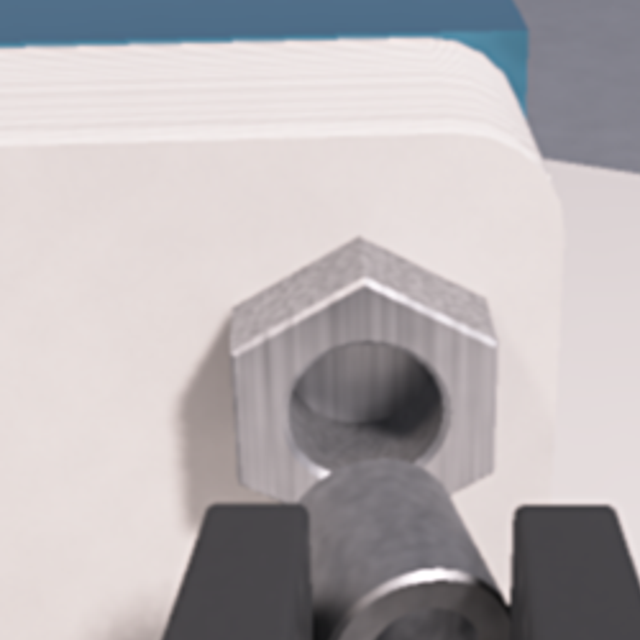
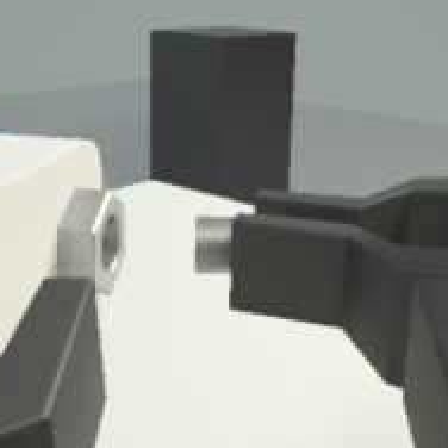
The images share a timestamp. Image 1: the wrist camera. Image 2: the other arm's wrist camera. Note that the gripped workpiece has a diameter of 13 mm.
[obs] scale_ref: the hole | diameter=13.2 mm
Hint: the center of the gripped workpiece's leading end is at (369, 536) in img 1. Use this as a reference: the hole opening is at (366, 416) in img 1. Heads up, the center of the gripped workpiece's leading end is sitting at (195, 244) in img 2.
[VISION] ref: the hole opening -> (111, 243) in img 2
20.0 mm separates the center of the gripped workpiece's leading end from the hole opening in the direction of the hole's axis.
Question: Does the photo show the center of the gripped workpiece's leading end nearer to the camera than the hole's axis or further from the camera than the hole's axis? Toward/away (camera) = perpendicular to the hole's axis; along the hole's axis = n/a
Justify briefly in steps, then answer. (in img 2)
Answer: Img 2: leading end at (195, 244), hole at (111, 243)
Img 1: leading end at (369, 536), hole at (366, 416)
Let g be the gap along the axis, d the offset away from img 2's camera, and s the offset downward in img 2
s ≈ -1.4 mm
In img 2 it looks 18.6 mm out along the axis: 0.95 g + 0.3 d = 18.6
In img 1 it looks -0.7 mm across the axis (right is positive): 0.91 d - 0.42 s = -0.7
Solving: g = 20.0 mm, d = -1.4 mm
Answer: nearer
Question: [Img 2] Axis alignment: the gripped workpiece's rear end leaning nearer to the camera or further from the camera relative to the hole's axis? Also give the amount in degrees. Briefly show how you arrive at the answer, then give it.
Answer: If it were straight, the gripped workpiece would be seen about 78° from end-on
It's seen about 88° from end-on
Its rear end leans 88 - 78 = 10° further from the camera, so its leading end points nearer to the camera
Answer: further, 10°
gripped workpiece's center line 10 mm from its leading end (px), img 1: (406, 618)
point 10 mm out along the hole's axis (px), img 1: (373, 481)
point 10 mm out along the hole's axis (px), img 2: (153, 247)
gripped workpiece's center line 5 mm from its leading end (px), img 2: (218, 245)
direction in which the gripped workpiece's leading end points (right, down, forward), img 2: [-1.00, -0.02, -0.03]
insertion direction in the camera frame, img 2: [-0.99, -0.07, 0.15]
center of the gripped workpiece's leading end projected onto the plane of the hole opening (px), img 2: (109, 237)
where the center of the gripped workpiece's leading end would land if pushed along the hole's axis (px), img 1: (355, 397)
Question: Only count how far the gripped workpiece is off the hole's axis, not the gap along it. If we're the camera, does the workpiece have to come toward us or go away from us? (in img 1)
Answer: away from us
